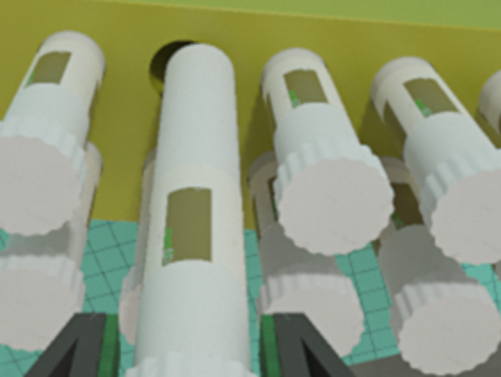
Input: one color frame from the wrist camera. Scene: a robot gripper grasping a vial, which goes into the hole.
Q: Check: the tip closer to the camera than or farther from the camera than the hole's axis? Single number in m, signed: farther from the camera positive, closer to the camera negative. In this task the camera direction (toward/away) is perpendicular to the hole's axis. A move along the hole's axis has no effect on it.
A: -0.0005
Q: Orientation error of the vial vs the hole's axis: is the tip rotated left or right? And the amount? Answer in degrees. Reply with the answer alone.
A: Right, 1 degree
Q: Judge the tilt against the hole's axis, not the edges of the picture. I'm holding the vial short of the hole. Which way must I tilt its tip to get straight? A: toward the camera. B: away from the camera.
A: B
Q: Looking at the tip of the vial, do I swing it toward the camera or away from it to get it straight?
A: Away
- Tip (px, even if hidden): (199, 74)
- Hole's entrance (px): (183, 72)
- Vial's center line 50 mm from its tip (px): (197, 175)
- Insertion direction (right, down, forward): [0.00, -0.48, 0.88]
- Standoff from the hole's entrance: 0.0024 m
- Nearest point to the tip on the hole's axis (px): (183, 76)
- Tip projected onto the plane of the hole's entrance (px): (199, 71)
